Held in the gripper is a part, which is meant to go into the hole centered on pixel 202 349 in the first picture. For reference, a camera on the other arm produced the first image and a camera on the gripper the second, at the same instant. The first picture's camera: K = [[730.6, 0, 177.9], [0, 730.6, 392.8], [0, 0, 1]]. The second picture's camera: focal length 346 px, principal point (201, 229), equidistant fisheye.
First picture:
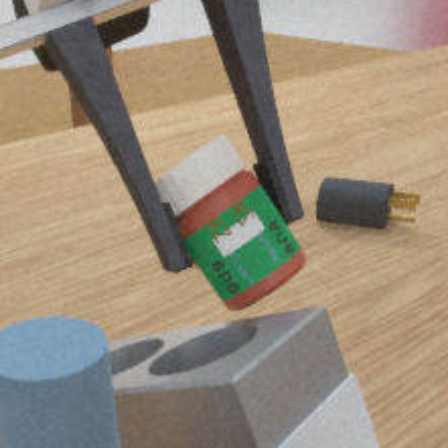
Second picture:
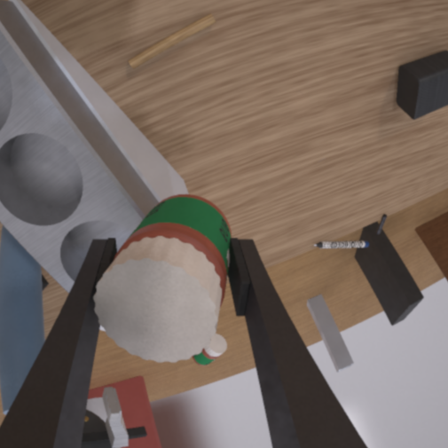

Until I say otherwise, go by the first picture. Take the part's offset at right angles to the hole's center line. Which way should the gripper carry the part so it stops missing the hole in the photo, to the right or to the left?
It should carry it to the left.
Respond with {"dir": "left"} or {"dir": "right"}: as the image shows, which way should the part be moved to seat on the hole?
{"dir": "left"}
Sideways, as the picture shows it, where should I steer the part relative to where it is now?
Further left
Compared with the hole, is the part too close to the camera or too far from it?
Too far
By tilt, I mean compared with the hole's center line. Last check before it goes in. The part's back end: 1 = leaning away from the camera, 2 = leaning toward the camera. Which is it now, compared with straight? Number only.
1
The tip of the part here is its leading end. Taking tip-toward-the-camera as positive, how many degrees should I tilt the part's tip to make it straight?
-5.2 degrees
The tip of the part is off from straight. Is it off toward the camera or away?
toward
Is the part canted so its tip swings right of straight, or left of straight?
Right
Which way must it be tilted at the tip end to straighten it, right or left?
left
